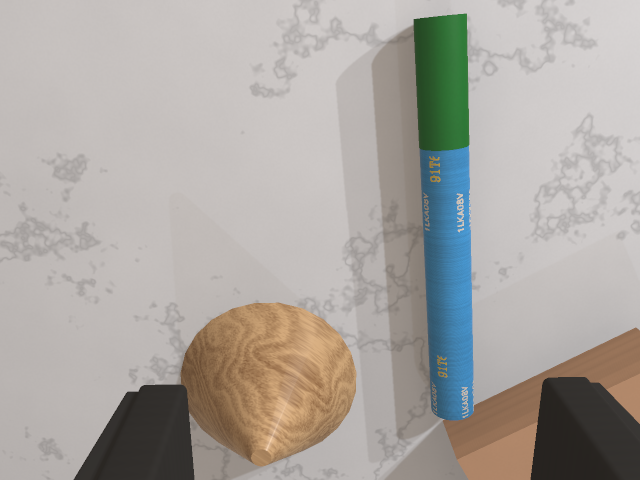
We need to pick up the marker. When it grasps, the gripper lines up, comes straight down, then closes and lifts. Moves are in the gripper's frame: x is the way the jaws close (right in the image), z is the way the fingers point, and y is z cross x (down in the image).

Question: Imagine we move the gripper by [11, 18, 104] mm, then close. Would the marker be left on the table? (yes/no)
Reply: yes
